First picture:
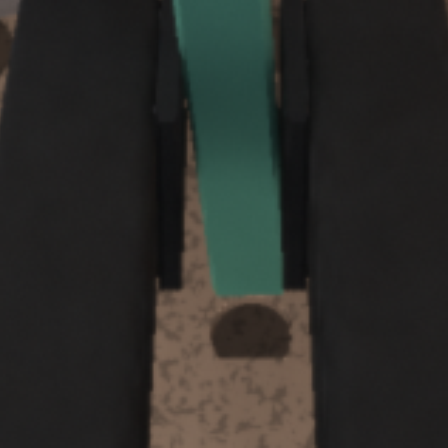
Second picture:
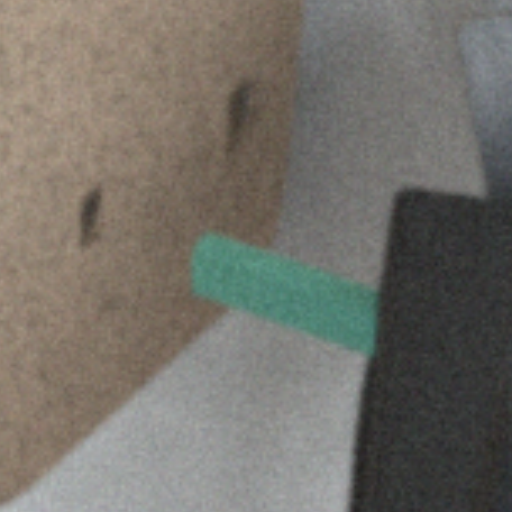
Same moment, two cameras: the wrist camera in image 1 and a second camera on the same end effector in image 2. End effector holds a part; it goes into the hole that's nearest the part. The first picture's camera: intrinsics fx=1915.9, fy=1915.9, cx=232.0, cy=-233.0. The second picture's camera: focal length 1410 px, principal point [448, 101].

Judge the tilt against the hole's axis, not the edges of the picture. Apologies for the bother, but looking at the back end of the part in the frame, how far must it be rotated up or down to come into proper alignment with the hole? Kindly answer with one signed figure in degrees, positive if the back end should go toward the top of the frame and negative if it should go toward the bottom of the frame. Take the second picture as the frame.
-2°
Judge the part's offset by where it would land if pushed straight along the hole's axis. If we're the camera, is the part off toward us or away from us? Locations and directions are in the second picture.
toward us
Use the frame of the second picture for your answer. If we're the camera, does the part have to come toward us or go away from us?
away from us
